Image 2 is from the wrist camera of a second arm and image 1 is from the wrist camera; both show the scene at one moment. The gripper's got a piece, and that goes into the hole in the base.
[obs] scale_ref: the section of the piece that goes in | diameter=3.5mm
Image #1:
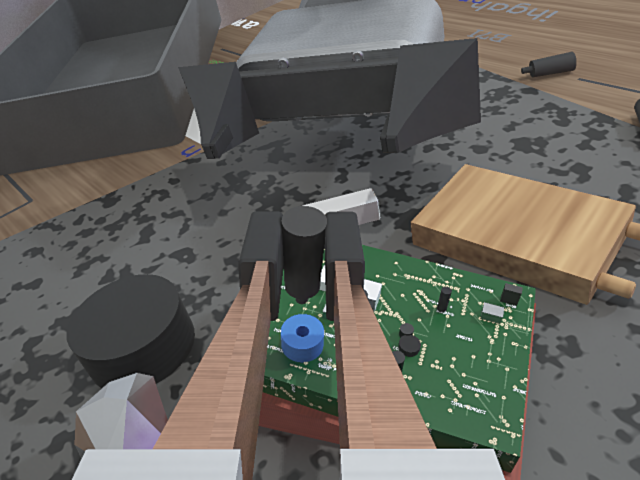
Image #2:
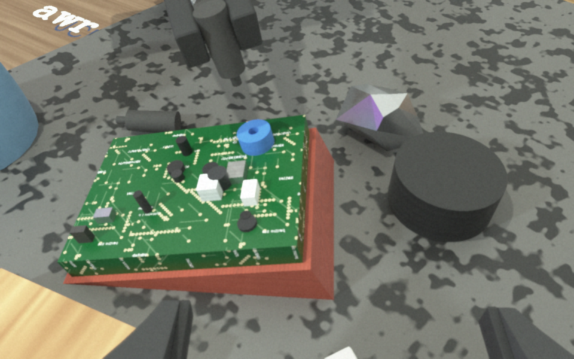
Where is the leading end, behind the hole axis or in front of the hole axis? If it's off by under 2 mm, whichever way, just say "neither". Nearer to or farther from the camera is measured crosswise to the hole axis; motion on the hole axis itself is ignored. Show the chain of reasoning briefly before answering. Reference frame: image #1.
Image #1: leading end at (301, 299), hole at (302, 331)
Image #2: leading end at (237, 83), hole at (253, 130)
Let g be the gap along the axis, d the offset away from image #1's camera, and s the offset to the right in image #1
s ≈ -0.2 mm
In image #1 it looks 8.3 mm out along the axis: 0.6 g + 0.8 d = 8.3
In image #2 it looks 16.9 mm out along the axis: 0.78 g - 0.62 d - 0.01 s = 16.9
Solving: g = 18.7 mm, d = -3.7 mm
Answer: In front
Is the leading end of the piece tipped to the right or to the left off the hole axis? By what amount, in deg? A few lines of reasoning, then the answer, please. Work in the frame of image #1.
Leading end at (301, 299)
20 mm back along its center line: (303, 245)
If it were straight, that would be at (302, 245)
The difference has a component of 1.7 px to the right
At about 4.18 px/mm, that's 1.7 / 4.18 = 0.4 mm
Its back end leans asin(0.4 / 20) = 1° that way, so its leading end points to the left
Answer: Left, 1 degree
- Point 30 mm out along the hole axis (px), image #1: (302, 259)
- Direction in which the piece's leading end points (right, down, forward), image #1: [-0.04, 0.72, 0.69]
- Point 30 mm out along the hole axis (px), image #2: (229, 61)
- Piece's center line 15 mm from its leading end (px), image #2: (223, 46)
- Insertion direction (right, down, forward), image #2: [0.22, 0.67, 0.71]
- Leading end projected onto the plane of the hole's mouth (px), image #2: (251, 124)
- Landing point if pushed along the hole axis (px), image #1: (301, 341)
